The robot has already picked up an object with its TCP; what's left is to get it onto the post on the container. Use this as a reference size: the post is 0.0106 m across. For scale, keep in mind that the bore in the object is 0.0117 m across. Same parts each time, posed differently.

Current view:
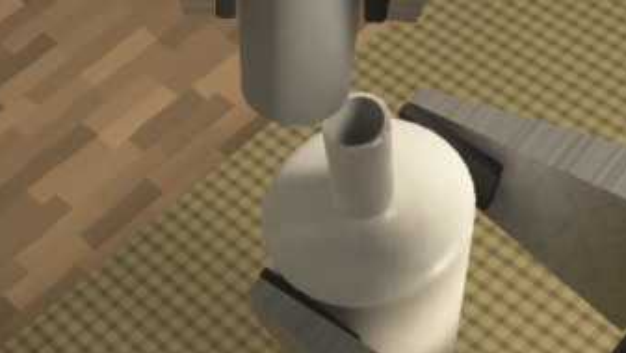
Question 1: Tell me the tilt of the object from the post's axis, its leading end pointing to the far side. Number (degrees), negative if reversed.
-7

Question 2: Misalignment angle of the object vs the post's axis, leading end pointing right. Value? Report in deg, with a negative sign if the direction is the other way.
-13
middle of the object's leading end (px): (295, 86)
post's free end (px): (355, 121)

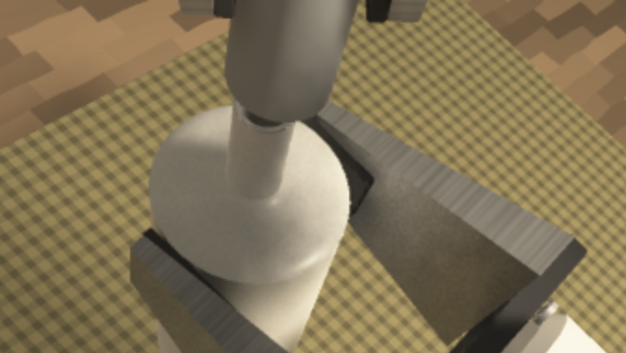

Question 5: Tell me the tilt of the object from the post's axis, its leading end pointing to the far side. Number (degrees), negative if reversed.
-4

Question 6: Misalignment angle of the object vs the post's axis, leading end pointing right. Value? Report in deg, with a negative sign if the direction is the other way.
-1

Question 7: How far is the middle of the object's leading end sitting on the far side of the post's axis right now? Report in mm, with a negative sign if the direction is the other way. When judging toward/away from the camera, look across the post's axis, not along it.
-6
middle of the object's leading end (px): (278, 79)
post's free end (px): (265, 104)
